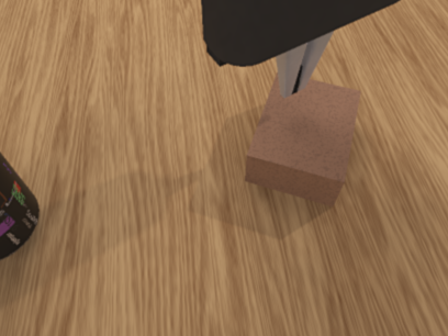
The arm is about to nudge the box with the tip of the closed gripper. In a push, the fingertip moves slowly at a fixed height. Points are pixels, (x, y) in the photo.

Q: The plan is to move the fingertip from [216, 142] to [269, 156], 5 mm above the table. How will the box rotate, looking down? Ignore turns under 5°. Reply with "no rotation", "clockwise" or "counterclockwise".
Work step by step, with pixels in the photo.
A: In the photo, it goes mostly right.
The center of mass is at [303, 135]. Projected to the push's height, it's at [301, 144].
The push's line passes below the center of mass.
Pushing right, below the center of mass, turns it counterclockwise.
Answer: counterclockwise
